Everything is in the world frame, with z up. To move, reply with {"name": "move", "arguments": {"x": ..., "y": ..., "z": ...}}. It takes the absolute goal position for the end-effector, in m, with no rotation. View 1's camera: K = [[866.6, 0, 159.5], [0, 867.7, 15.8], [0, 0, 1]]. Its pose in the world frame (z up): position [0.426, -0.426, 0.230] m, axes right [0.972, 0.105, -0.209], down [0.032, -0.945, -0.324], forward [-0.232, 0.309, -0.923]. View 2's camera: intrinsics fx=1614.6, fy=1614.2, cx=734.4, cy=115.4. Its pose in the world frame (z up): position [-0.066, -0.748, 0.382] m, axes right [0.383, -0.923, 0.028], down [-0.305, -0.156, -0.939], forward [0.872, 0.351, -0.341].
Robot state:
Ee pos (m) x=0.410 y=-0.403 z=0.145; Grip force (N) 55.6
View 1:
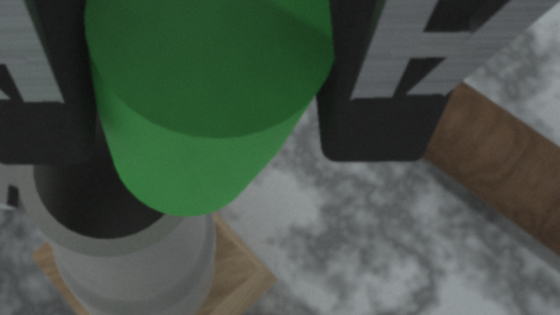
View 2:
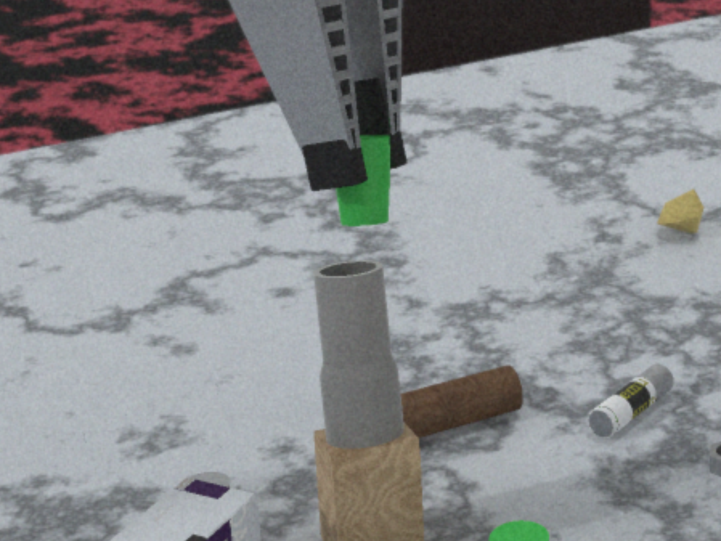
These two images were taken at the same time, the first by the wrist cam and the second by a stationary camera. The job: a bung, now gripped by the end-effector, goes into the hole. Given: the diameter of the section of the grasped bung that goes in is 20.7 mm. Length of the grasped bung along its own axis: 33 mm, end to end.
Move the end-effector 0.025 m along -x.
{"name": "move", "arguments": {"x": 0.385, "y": -0.403, "z": 0.145}}
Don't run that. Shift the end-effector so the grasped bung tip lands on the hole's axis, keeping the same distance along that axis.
{"name": "move", "arguments": {"x": 0.399, "y": -0.401, "z": 0.146}}
